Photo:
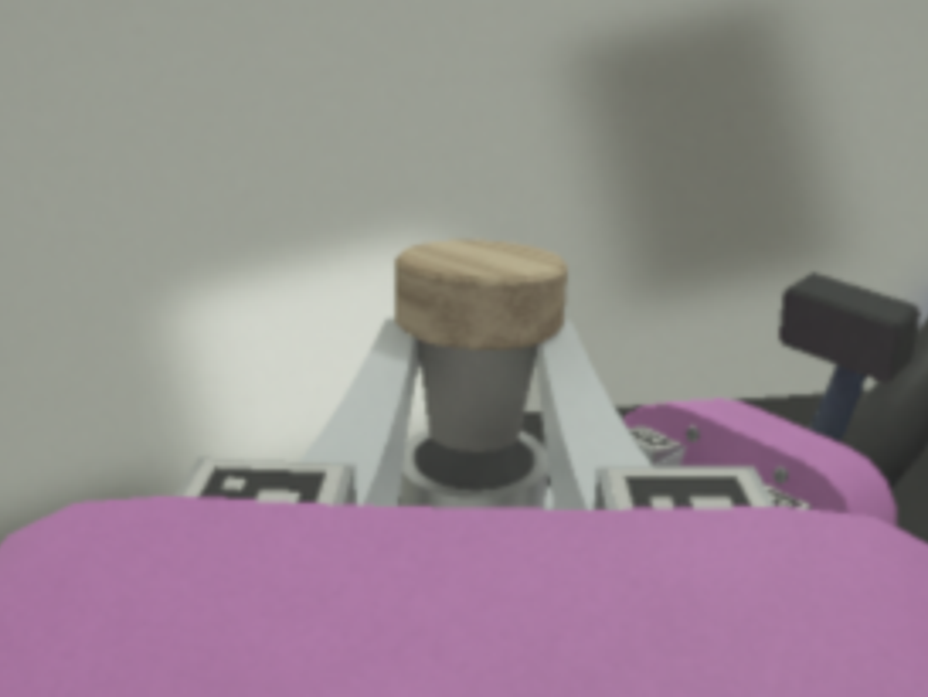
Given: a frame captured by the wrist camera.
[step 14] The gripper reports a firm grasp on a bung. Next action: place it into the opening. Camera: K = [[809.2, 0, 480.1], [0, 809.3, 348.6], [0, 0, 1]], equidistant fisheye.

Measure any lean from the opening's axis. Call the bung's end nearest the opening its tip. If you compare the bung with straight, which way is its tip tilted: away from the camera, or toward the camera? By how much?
Toward the camera, 4 degrees
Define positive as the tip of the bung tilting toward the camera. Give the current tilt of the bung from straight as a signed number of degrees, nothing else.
4
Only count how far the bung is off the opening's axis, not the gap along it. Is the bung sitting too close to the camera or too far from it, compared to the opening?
Too far
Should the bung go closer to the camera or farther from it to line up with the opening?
Closer
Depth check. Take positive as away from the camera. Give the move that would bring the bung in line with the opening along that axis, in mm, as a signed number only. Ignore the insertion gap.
-7
